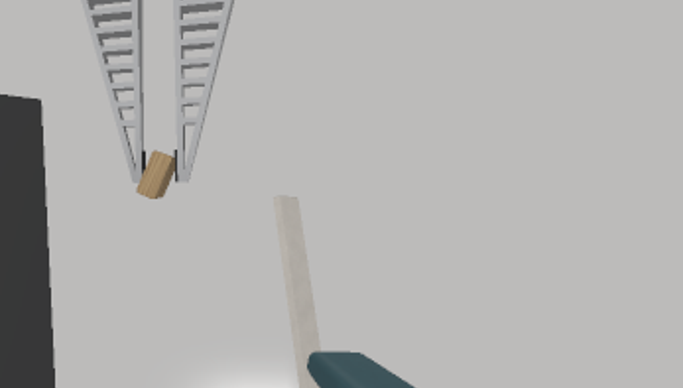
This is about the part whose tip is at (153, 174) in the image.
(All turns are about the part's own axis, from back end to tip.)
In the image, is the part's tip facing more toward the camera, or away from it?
toward

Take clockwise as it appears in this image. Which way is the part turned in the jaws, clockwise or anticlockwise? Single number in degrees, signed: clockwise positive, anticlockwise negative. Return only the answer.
23.5
